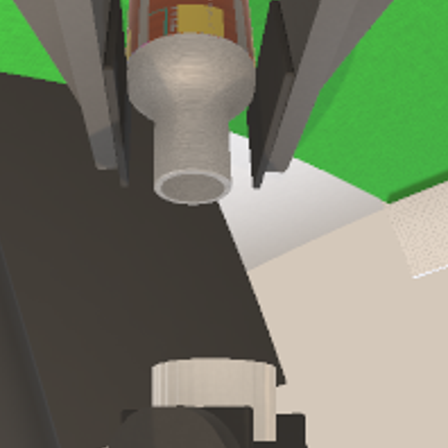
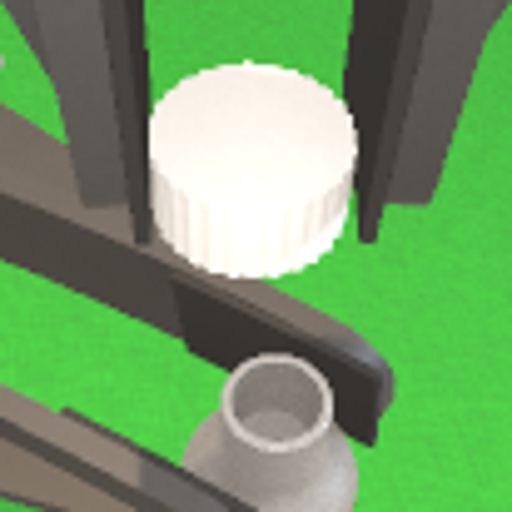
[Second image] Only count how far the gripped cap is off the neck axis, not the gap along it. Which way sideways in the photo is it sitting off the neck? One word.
left
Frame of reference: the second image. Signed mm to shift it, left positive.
-5 mm
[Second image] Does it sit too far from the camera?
Yes.
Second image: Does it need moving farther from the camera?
No.
